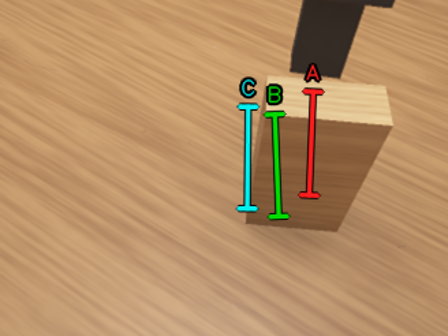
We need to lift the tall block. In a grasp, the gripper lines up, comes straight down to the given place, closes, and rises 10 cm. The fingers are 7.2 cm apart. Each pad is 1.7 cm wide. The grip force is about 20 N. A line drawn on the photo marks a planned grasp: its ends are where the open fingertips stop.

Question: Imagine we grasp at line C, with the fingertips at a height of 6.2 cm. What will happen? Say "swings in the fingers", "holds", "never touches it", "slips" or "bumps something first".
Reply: holds
